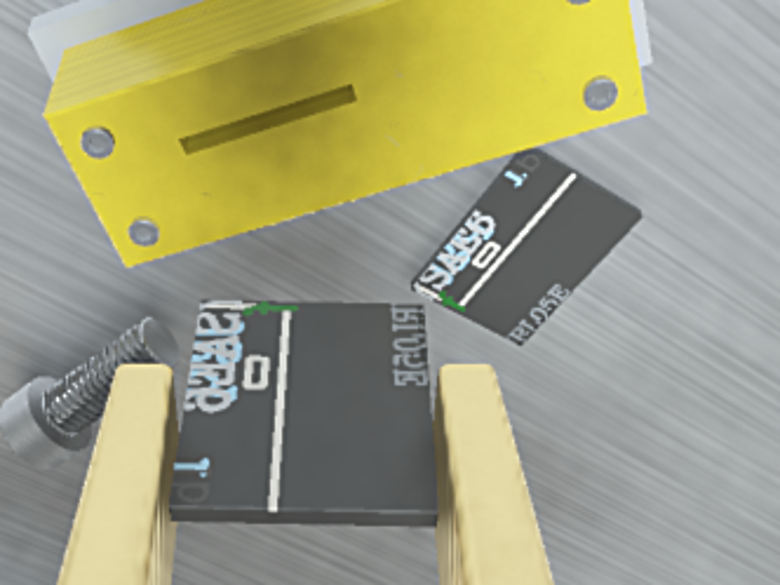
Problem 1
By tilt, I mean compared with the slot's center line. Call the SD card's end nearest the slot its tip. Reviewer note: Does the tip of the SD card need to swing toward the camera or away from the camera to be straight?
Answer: The tip needs to swing 1.8° toward the camera.
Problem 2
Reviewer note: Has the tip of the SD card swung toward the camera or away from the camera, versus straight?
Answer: The tip has swung 1.8° away from the camera.
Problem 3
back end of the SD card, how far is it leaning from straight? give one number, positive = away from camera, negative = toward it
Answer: -1.8°
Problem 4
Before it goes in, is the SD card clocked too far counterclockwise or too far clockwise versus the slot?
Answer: clockwise
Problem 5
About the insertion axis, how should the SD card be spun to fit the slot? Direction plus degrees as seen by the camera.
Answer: CCW 19.2°
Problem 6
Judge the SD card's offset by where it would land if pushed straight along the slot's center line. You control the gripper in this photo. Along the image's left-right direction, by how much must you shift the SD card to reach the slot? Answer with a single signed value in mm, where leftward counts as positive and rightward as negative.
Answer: +6.1 mm
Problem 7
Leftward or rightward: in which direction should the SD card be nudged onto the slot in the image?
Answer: Leftward
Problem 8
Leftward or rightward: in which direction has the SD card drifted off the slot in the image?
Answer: Rightward
